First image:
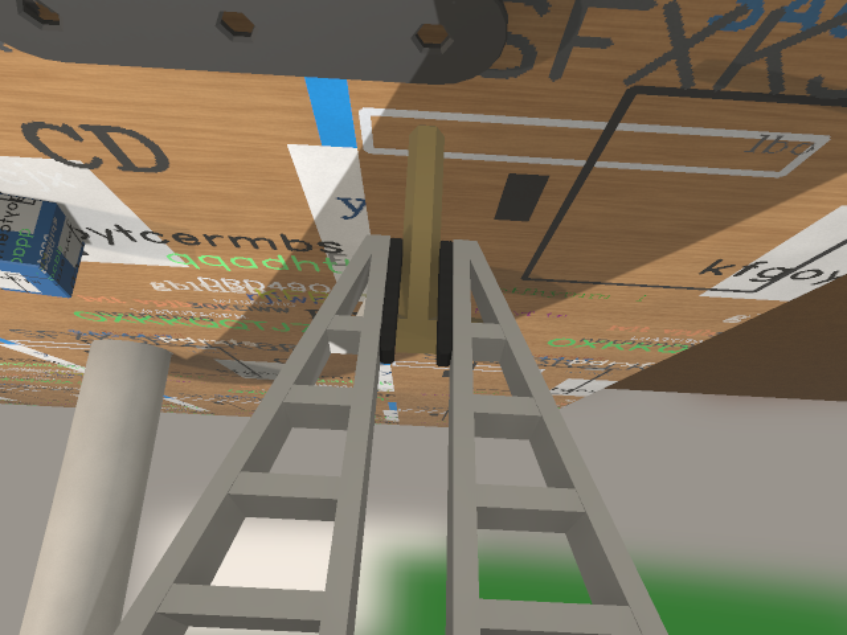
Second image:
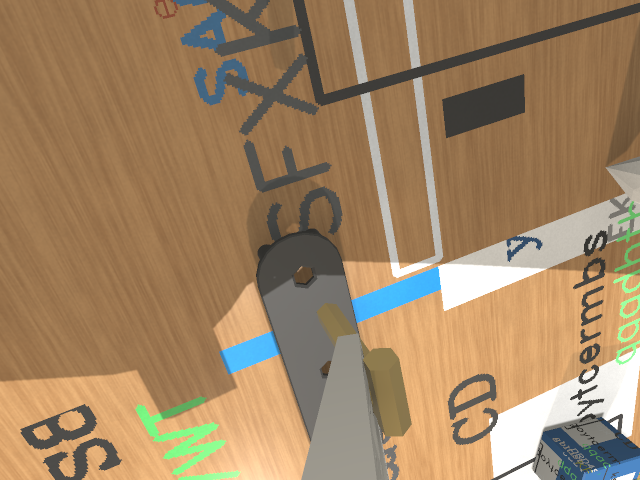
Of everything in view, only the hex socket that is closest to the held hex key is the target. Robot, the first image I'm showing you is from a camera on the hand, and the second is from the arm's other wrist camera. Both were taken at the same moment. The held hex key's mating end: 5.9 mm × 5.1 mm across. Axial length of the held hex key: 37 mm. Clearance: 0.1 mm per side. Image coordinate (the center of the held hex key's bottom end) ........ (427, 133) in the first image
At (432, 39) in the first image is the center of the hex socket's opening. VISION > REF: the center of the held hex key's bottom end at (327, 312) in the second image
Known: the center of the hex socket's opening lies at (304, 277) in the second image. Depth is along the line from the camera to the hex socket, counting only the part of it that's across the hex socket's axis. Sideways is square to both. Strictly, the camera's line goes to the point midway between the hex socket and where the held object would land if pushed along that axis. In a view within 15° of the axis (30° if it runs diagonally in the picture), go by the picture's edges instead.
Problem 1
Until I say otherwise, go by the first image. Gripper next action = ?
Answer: It's lined up and straight, so slide it straight in.
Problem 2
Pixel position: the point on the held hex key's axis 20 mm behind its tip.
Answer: (421, 243)
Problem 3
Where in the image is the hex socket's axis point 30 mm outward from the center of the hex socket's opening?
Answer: (423, 190)
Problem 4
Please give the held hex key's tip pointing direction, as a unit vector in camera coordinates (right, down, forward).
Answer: [0.05, -0.96, 0.29]
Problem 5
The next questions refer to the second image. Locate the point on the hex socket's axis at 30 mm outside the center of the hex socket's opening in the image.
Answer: (343, 336)
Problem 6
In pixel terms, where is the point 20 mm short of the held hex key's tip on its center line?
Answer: (359, 361)
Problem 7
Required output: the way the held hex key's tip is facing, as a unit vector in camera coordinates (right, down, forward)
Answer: [-0.31, -0.36, 0.88]
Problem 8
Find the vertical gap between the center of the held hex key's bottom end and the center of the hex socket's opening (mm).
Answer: 19
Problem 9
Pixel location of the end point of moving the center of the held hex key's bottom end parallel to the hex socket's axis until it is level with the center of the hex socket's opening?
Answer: (304, 277)
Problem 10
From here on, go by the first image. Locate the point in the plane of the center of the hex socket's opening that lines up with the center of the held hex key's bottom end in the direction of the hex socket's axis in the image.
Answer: (432, 39)
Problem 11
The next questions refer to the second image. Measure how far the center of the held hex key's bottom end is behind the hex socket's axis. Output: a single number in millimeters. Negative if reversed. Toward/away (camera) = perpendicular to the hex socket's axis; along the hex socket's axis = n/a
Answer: 0
